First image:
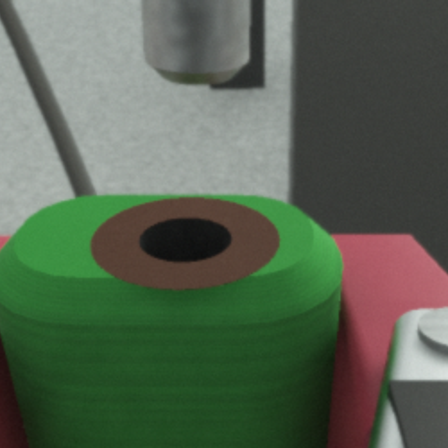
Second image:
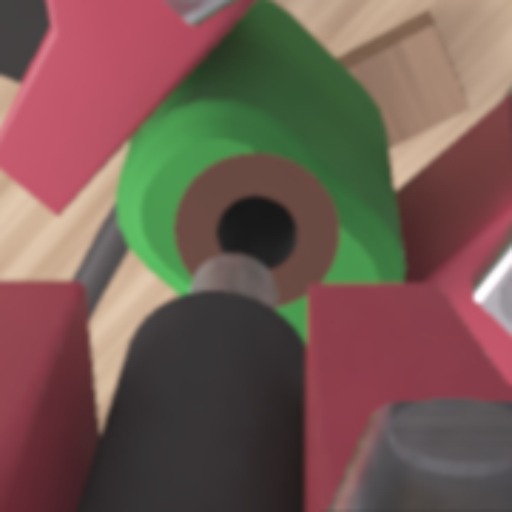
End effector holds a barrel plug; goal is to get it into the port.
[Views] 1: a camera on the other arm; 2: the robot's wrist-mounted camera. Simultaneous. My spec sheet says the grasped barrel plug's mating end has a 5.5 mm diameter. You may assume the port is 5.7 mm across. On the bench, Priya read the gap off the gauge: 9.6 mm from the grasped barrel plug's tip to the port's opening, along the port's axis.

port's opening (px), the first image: (185, 239)
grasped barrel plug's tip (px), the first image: (196, 74)
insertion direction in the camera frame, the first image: [0.01, 0.75, 0.66]
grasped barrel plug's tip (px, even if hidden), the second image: (235, 288)
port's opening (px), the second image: (257, 234)
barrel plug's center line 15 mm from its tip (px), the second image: (212, 415)
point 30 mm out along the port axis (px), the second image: (236, 481)
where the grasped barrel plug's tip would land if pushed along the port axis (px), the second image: (242, 226)
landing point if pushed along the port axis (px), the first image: (204, 237)
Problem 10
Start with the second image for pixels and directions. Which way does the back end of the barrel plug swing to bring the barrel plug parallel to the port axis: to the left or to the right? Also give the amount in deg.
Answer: 2° right
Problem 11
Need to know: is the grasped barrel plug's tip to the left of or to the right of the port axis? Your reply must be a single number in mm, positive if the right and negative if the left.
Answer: -1.1
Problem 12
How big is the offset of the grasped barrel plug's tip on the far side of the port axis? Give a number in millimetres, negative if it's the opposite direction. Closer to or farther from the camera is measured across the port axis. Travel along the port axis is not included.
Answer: -0.5
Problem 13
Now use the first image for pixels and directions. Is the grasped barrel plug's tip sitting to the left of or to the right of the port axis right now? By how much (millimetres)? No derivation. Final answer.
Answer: 1.1 mm right
